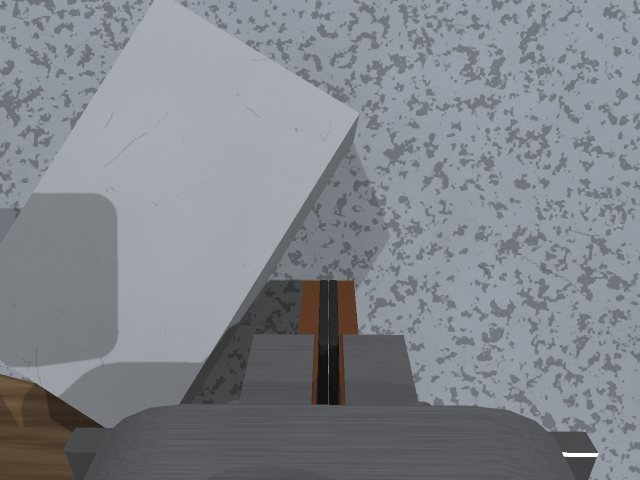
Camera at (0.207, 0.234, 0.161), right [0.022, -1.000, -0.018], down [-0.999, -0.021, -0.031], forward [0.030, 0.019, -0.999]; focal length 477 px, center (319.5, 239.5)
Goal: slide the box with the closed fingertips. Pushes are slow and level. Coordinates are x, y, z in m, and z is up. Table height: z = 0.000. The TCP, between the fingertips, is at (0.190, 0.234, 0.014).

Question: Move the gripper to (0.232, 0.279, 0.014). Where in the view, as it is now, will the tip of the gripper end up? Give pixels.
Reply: (186, 171)

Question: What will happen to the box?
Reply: It slides, and turns counterclockwise by about 20° (seen from above).

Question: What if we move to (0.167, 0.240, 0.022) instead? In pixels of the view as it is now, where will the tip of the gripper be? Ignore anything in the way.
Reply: (304, 390)
